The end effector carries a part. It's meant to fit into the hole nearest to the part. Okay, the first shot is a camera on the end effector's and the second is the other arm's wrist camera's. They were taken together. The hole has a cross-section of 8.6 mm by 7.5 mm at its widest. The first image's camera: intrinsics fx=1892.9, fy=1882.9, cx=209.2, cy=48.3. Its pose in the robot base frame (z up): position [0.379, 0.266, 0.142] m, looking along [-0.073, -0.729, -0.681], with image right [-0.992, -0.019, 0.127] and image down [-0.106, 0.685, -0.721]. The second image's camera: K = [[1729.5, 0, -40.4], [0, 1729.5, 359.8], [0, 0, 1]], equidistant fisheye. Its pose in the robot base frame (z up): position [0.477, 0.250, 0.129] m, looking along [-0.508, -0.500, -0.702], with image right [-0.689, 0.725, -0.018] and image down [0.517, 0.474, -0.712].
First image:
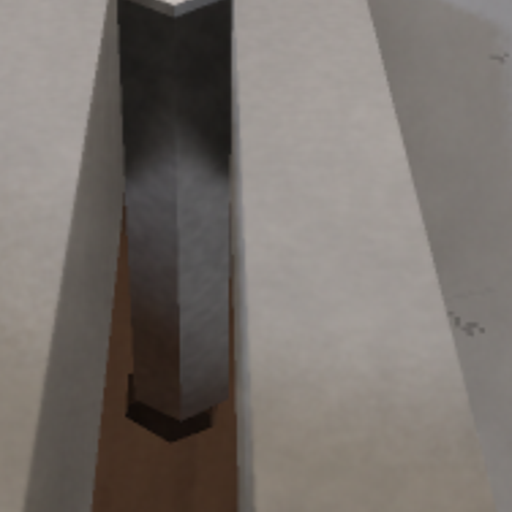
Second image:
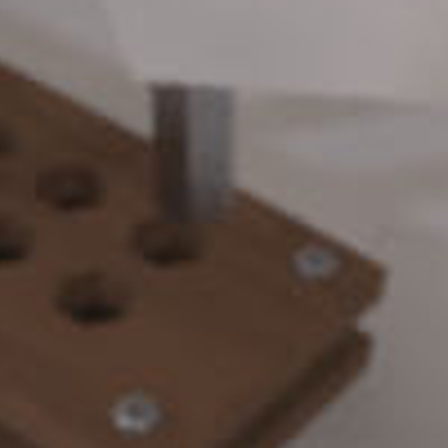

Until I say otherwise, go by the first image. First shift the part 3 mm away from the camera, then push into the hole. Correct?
Not yet. Swing the part's upper end 7° right, pivoting on its leading end. Then make that move, and push it straight in.
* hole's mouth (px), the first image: (172, 399)
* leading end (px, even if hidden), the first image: (181, 381)
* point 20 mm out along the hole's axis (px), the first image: (202, 242)
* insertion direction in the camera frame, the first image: [-0.13, 0.72, 0.68]
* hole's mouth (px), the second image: (166, 240)
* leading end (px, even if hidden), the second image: (195, 203)
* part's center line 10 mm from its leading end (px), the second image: (194, 128)
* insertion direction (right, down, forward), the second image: [0.02, 0.71, 0.70]
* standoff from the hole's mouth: 7 mm
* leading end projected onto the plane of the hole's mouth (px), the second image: (190, 253)
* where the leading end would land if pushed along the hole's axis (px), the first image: (172, 429)

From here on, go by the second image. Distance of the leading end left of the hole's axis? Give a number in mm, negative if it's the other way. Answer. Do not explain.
-2

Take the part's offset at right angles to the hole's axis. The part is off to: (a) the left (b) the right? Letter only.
b
